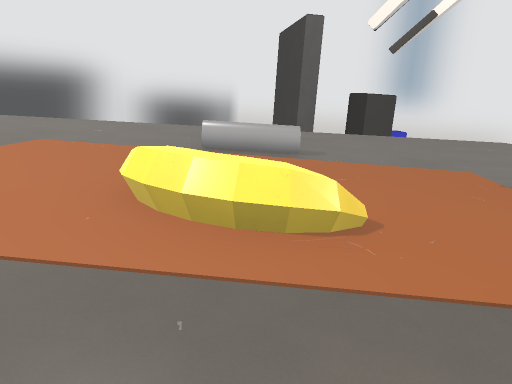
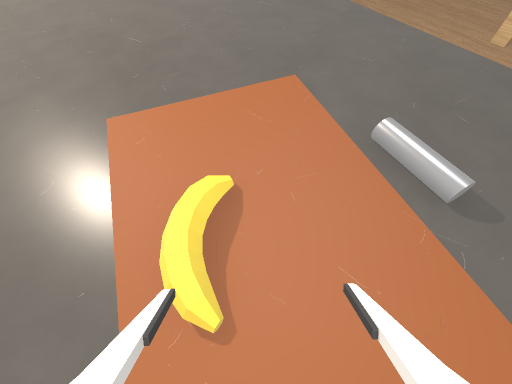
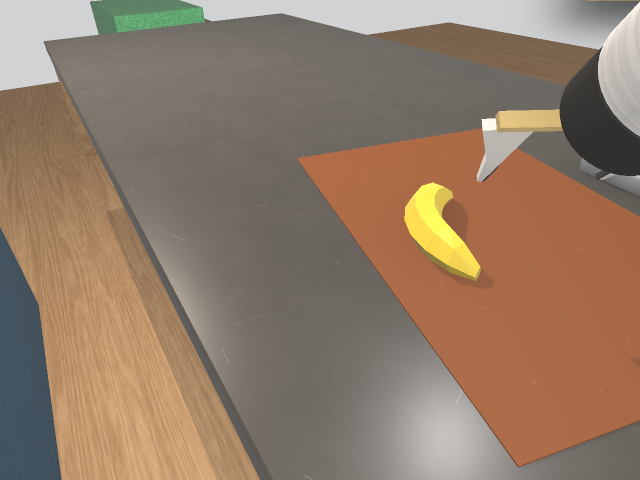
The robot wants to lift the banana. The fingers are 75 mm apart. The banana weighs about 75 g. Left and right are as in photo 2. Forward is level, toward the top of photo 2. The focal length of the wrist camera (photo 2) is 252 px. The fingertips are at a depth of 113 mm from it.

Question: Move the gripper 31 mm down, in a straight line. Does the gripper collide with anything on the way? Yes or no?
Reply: No

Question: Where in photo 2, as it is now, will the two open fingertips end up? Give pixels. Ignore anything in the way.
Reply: [191, 306] and [327, 302]

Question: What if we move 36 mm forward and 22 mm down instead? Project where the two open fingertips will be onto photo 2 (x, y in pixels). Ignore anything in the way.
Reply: [196, 238] and [321, 234]

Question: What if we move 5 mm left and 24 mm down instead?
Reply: [179, 303] and [321, 299]

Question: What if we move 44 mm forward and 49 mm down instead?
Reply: [206, 244] and [312, 240]

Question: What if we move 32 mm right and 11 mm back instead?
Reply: [246, 319] and [424, 314]
